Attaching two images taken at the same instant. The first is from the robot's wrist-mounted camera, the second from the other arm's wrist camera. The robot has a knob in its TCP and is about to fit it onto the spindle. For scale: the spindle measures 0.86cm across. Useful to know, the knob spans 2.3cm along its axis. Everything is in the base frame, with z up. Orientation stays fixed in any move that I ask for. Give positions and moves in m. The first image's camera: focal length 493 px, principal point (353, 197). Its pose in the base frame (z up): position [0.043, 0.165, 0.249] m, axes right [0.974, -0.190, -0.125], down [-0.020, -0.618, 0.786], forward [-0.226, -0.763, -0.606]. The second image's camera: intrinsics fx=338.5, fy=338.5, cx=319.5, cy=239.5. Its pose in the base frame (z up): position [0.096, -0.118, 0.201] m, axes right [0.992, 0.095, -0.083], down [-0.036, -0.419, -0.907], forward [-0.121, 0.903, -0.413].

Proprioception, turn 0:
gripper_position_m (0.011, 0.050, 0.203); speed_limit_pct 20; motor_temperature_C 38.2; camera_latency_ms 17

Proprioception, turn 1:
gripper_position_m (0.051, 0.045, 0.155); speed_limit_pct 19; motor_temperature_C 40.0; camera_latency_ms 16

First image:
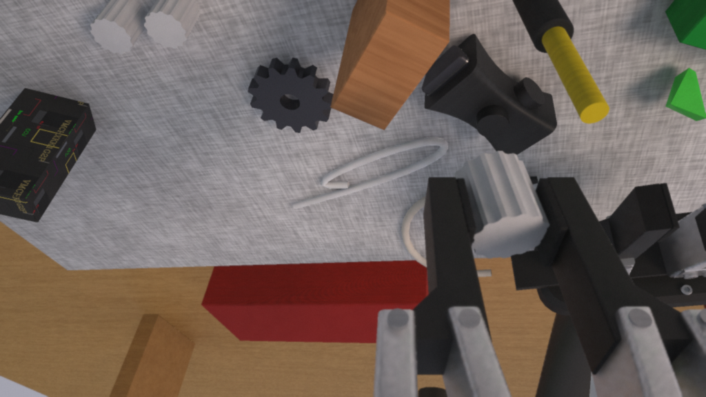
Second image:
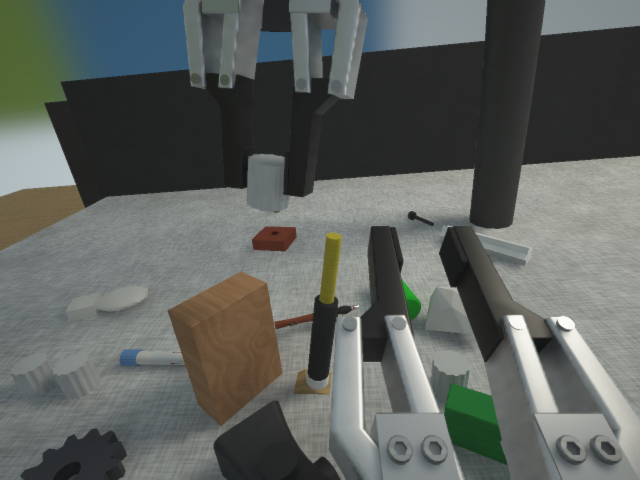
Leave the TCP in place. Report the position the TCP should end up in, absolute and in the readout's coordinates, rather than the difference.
(0.051, 0.045, 0.155)
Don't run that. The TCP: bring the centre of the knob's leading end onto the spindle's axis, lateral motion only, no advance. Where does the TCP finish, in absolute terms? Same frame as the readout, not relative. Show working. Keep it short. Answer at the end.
Now at (0.051, 0.045, 0.155)
Move by (0.036, 0.003, -0.006)
x: 0.051 + 0.036 = 0.087
y: 0.045 + 0.003 = 0.048
z: 0.155 - 0.006 = 0.149
So: (0.087, 0.048, 0.149)
